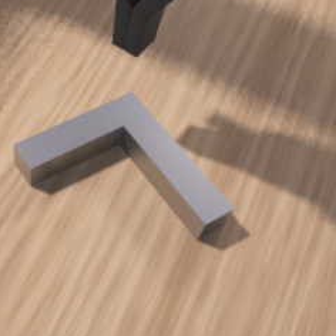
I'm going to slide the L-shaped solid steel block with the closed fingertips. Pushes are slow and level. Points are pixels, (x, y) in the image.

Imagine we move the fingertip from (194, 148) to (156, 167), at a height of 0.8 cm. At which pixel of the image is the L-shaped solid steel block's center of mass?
(125, 155)

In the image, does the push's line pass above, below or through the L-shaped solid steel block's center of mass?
Below it

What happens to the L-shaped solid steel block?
It slides, and turns clockwise by about 10° (seen from above).
